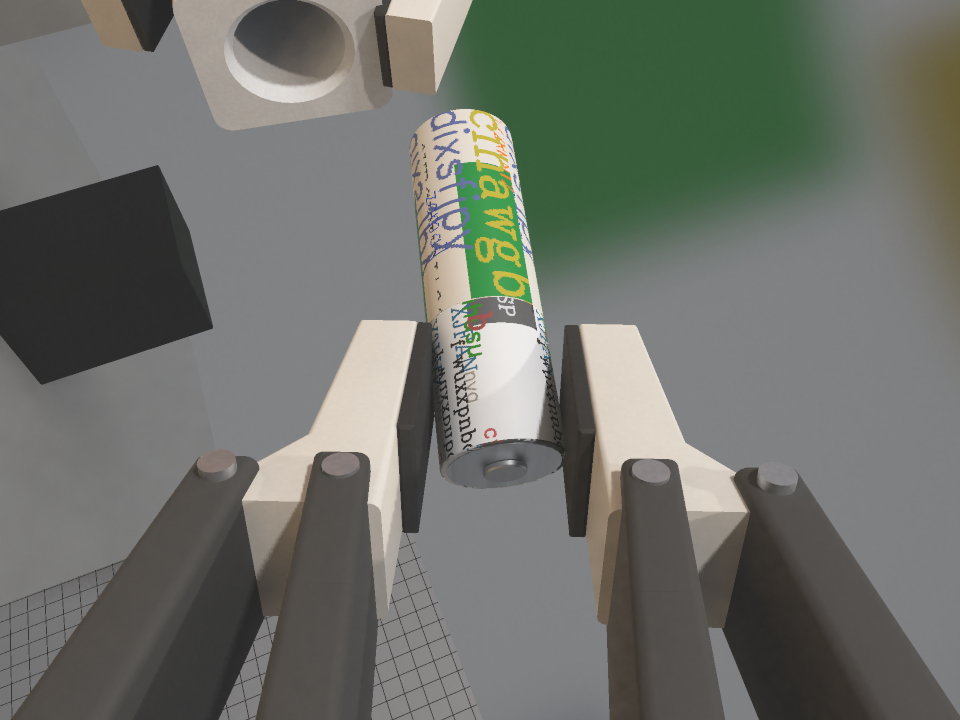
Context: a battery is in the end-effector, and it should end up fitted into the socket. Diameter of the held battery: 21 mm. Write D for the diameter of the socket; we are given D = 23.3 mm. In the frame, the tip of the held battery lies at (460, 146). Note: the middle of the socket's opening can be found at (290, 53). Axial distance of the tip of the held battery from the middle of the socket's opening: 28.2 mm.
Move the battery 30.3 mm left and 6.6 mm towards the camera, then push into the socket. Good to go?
No. Tilt the battery's rear end 5.9° right, pivoting on its tip. Then make that move, and slide it straight in.
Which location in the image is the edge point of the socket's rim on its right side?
(345, 43)
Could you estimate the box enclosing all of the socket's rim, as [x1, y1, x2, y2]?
[233, 5, 346, 96]
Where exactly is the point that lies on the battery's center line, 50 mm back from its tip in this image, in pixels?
(489, 360)
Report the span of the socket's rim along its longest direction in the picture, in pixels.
113 px
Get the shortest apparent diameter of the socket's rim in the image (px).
90 px
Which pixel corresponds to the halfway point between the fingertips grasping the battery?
(497, 372)
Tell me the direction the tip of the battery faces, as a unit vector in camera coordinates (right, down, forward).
[-0.11, -0.87, 0.48]
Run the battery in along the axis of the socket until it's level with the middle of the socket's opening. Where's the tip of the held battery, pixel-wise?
(434, 51)
